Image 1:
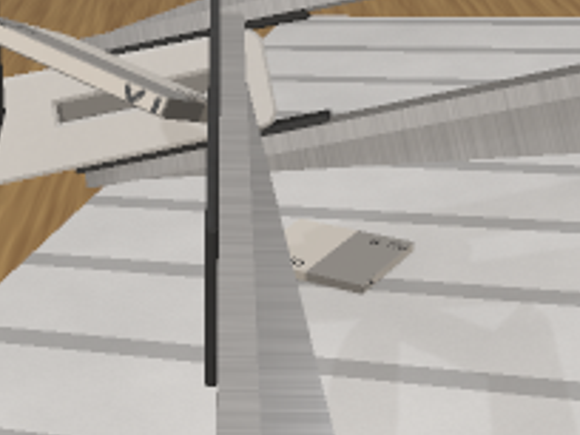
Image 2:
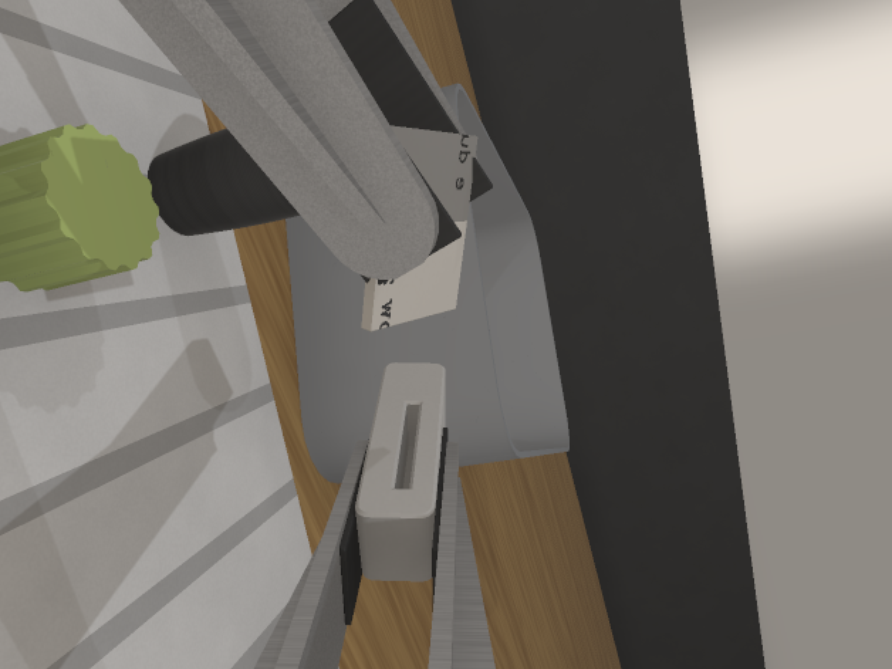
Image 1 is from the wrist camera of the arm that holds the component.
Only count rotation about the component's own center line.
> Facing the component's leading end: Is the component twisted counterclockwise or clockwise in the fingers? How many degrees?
22° counterclockwise

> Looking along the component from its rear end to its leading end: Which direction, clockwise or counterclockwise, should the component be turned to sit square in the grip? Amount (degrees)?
22° counterclockwise

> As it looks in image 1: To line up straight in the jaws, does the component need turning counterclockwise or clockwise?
Counterclockwise

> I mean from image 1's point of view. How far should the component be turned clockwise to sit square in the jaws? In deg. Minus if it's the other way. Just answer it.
-22
